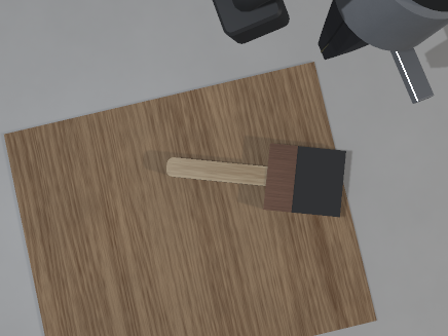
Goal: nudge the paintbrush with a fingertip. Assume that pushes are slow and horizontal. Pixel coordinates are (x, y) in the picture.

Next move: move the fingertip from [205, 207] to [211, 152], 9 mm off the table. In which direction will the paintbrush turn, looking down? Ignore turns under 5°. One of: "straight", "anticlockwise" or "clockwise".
clockwise
